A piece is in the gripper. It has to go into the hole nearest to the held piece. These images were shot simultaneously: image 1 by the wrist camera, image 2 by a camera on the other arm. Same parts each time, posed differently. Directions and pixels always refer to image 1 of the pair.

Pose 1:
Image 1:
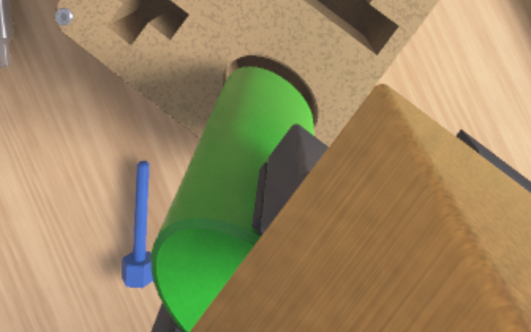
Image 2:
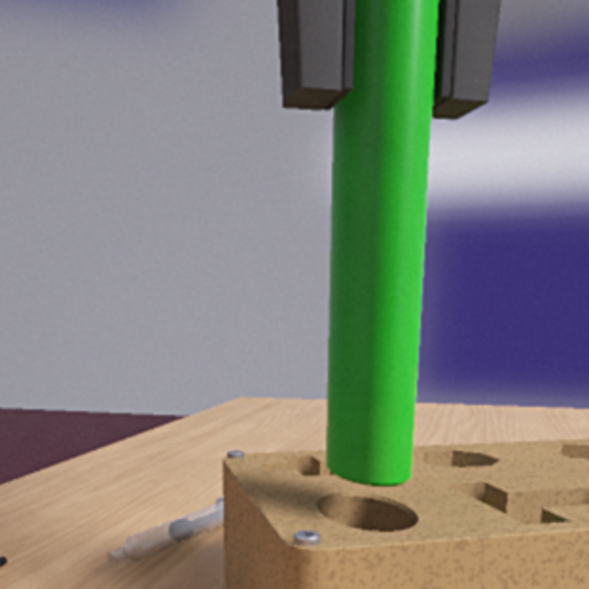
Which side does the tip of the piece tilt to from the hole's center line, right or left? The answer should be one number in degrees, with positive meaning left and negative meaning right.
0
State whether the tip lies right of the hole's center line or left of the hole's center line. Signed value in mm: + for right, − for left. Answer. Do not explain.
0.0
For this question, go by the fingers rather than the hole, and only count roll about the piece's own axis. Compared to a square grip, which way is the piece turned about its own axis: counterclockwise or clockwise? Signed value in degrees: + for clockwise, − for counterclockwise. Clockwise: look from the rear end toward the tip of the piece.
0
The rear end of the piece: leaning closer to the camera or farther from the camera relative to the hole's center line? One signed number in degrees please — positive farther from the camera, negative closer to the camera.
0
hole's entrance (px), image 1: (270, 96)

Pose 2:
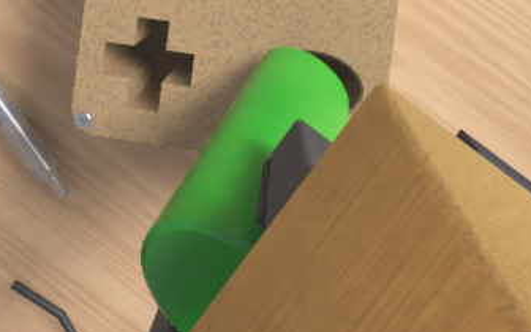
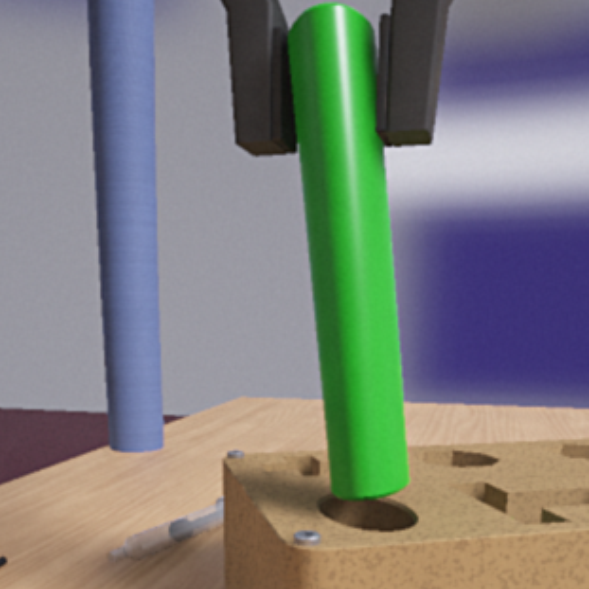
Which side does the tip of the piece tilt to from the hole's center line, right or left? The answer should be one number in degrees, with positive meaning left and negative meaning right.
-7
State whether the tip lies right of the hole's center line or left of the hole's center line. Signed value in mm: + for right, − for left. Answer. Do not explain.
-1.3
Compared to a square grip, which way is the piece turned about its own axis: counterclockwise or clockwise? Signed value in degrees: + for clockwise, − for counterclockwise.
0
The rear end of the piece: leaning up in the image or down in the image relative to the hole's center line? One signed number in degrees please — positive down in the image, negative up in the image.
4
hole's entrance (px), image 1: (308, 86)

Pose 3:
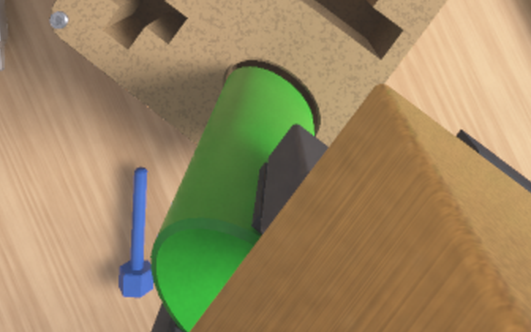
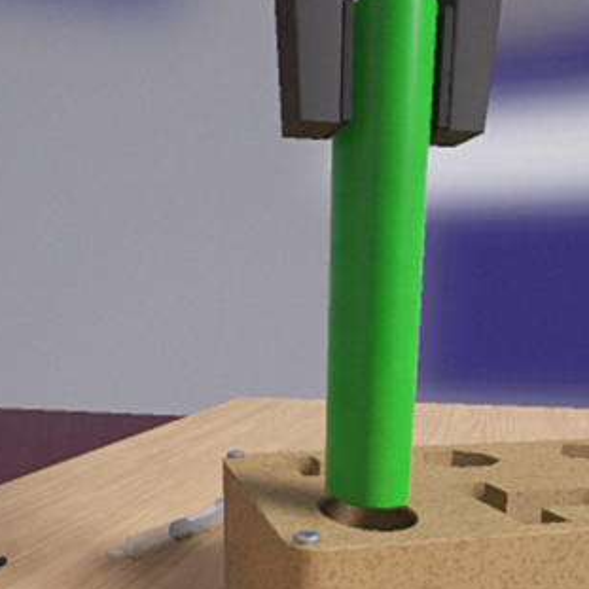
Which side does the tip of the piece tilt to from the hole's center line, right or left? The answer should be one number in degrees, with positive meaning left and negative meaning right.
0
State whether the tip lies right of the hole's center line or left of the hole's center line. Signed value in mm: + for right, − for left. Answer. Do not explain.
-0.6
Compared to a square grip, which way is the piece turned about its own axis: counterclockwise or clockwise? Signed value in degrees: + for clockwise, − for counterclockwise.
0
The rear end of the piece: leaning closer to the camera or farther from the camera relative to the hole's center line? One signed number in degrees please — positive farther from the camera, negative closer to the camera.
0
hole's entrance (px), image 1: (271, 102)

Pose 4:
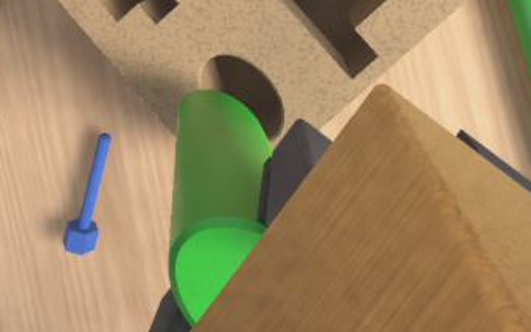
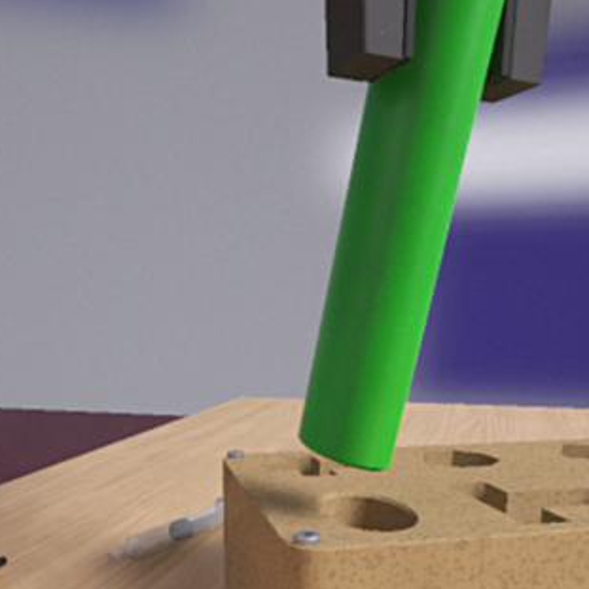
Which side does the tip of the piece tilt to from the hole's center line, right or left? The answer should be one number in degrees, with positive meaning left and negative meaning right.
8
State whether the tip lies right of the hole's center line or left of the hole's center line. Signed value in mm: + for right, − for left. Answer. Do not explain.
-3.2
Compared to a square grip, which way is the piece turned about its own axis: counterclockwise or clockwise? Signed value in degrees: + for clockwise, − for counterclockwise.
0
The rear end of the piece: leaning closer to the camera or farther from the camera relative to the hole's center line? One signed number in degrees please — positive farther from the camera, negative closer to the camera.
-7
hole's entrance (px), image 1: (241, 98)
